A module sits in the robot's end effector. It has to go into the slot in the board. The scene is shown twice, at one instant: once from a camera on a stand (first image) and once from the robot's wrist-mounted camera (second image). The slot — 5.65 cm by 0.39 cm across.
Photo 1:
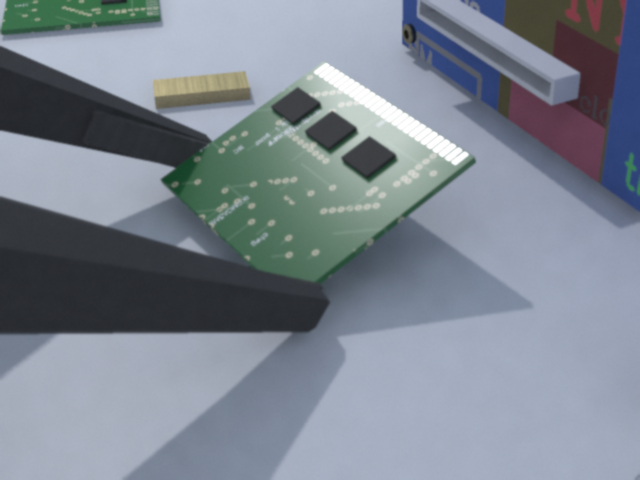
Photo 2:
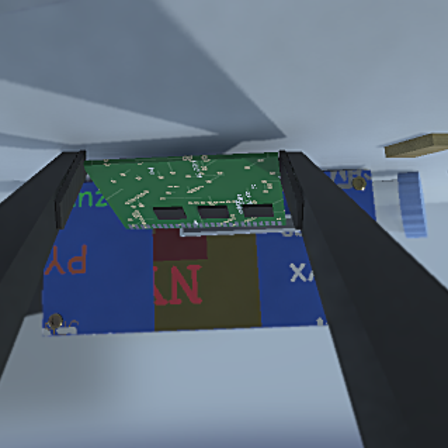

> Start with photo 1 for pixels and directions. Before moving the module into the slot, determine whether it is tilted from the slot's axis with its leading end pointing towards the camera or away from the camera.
Towards

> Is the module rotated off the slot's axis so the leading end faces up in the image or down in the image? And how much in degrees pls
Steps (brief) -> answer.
Leading end at (394, 107)
30 mm back along its center line: (288, 187)
If it were straight, that would be at (270, 140)
The difference has a component of 50.8 px down in the image
At about 4.74 px/mm, that's 50.8 / 4.74 = 10.7 mm
Its tail end leans asin(10.7 / 30) = 21° that way, so its leading end points up in the image
Answer: Up, 21 degrees

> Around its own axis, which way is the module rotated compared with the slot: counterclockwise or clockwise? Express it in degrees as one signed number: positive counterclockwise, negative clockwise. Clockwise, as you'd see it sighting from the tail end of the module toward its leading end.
-2

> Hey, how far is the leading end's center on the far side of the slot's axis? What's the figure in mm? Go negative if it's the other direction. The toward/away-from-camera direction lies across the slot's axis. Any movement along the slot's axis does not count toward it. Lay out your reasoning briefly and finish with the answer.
Leading end at (394, 107), slot at (479, 45)
Gap along the axis ≈ 34.6 mm
Pushed straight in, it lands at (525, 73)
Its miss has a component of 37.9 px towards the camera
Scale that way ≈ 2.31 px/mm
Offset = 37.9 / 2.31 = 16.4 mm
Answer: -16.4

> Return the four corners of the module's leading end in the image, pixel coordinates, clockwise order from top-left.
(325, 61), (472, 155), (474, 160), (327, 66)

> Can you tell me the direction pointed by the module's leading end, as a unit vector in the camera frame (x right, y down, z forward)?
[0.77, -0.59, 0.23]

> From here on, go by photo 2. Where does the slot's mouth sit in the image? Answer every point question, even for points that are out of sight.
(254, 224)

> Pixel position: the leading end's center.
(204, 225)

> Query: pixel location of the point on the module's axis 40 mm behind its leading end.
(182, 171)

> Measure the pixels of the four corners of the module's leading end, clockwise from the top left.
(129, 224), (283, 220), (283, 225), (128, 229)

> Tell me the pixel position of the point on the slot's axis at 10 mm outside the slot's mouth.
(256, 223)

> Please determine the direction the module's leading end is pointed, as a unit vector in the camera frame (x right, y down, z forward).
[0.16, 0.57, 0.81]

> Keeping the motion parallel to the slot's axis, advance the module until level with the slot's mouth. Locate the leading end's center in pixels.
(207, 227)

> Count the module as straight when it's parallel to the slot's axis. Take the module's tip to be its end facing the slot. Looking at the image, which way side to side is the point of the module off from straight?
Right

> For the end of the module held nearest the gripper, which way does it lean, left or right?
left
